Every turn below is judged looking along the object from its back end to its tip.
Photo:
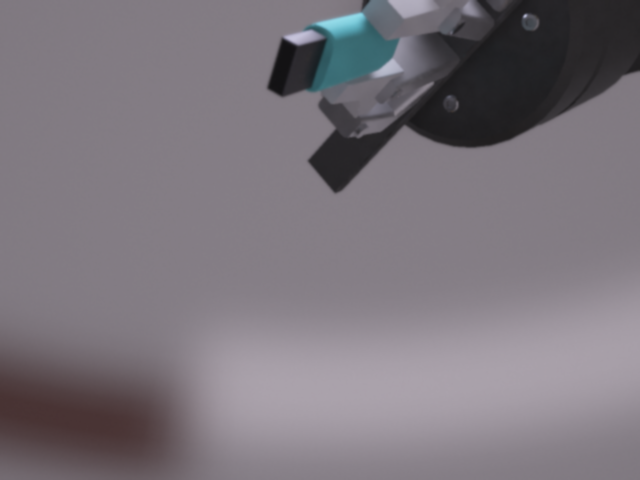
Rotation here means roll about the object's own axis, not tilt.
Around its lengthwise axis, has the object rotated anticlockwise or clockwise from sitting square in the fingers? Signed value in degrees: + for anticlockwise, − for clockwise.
-20
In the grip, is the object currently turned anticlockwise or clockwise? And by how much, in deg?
clockwise, 20°
